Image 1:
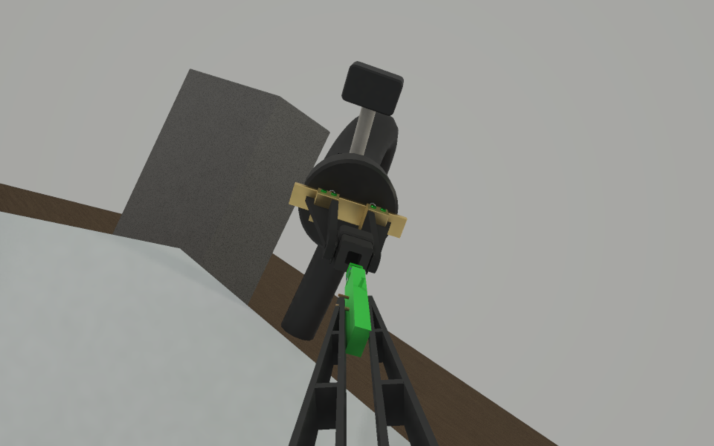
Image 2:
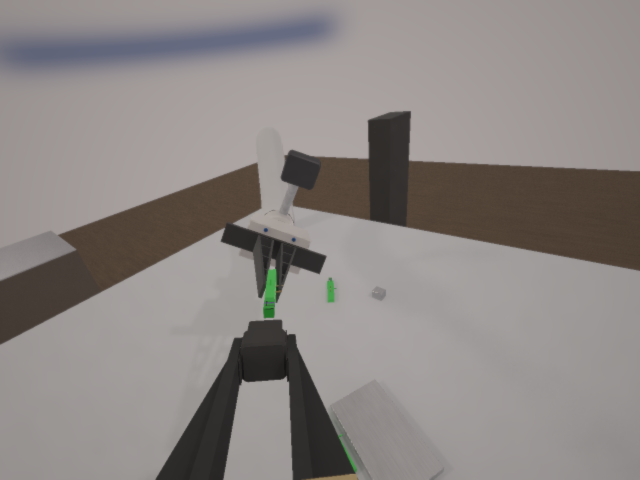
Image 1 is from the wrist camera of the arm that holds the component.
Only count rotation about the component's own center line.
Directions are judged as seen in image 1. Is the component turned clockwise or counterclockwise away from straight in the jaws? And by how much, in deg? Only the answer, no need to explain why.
Clockwise, 21.0°

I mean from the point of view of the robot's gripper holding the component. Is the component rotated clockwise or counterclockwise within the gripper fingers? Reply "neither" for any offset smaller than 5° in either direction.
Clockwise
